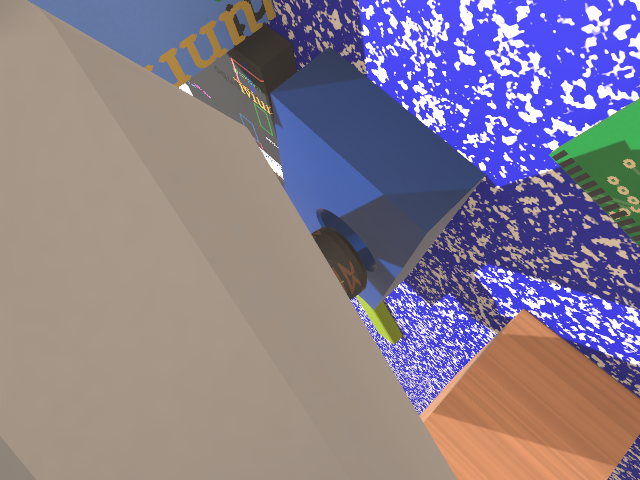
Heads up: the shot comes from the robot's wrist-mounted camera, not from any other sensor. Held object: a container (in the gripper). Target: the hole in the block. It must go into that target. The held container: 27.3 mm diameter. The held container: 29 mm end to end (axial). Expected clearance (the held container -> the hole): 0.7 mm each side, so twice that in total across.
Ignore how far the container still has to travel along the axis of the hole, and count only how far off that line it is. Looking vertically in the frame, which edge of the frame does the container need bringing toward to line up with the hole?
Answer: The top edge

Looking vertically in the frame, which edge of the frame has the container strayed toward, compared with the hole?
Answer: The bottom edge

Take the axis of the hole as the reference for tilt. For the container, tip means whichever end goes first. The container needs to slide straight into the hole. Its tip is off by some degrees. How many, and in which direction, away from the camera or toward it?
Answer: 3 degrees, away from the camera.

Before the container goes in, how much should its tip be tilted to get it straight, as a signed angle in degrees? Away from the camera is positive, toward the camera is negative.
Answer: -3°

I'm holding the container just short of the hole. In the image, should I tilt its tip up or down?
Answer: Up
